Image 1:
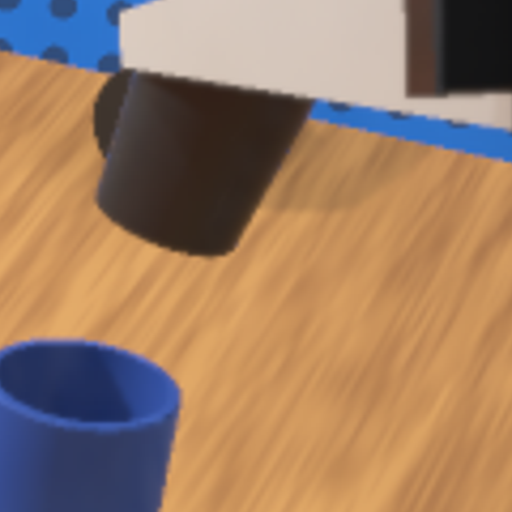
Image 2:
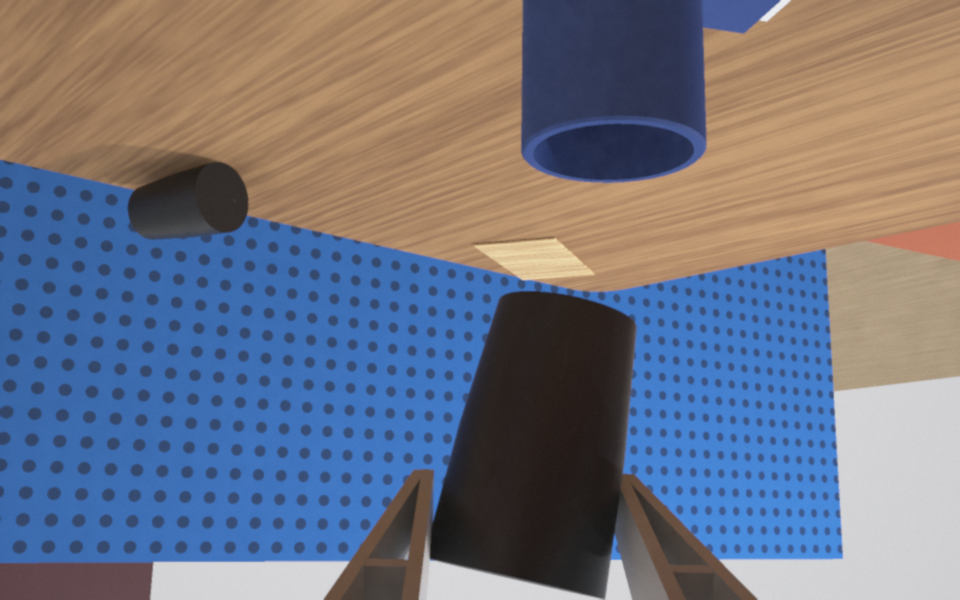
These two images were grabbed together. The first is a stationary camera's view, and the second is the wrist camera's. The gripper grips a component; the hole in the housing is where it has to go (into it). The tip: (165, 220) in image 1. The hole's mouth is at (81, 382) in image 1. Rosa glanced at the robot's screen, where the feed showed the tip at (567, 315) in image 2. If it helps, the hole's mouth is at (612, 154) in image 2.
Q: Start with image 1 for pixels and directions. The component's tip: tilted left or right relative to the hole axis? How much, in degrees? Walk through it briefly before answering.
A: Tip at (165, 220)
10 mm back along its center line: (196, 149)
If it were straight, that would be at (179, 146)
The difference has a component of 16.7 px right
At about 8.32 px/mm, that's 16.7 / 8.32 = 2.0 mm
Its back end leans asin(2.0 / 10) = 12° that way, so its tip points left
Final answer: left, 12°

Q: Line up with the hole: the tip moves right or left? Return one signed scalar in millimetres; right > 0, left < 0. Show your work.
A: Tip at (165, 220), hole at (81, 382)
Gap along the axis ≈ 23.2 mm
Pushed straight in, it lands at (134, 384)
Its miss has a component of 52.2 px right
Scale that way ≈ 8.01 px/mm
Offset = 52.2 / 8.01 = 6.5 mm
Final answer: -6.5
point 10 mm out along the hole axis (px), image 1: (94, 312)
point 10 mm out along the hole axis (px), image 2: (613, 223)
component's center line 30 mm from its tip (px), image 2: (520, 543)
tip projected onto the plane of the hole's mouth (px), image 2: (567, 148)

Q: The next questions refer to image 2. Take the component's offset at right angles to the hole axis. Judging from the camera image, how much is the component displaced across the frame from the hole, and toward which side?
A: 6.2 mm toward the left

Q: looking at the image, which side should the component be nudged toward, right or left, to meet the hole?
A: right
